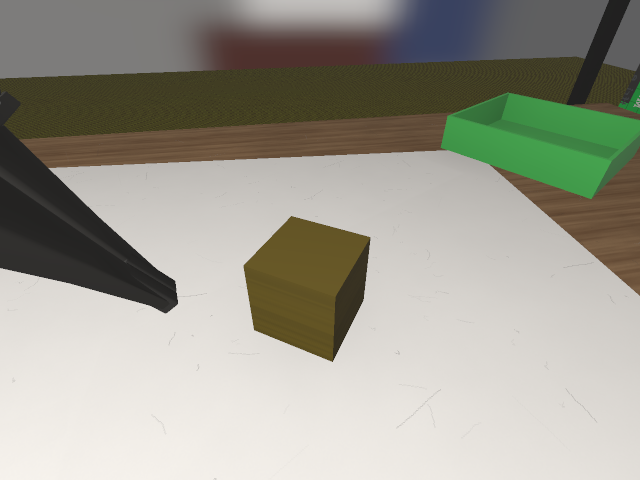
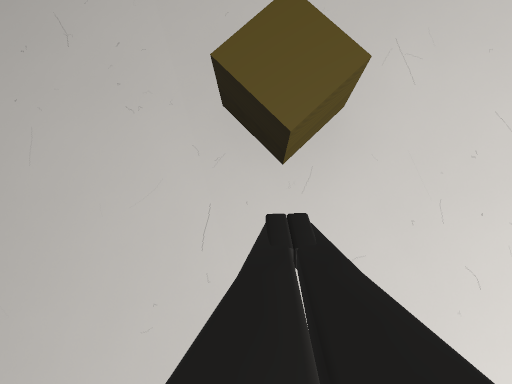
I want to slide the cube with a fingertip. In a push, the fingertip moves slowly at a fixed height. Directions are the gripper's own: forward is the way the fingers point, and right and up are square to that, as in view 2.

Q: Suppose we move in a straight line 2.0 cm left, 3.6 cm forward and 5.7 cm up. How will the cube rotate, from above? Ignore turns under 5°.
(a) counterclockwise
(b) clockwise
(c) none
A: b

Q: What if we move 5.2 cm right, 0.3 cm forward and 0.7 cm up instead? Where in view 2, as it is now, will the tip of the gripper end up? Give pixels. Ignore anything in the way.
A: (427, 196)

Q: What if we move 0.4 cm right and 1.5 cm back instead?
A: (303, 242)
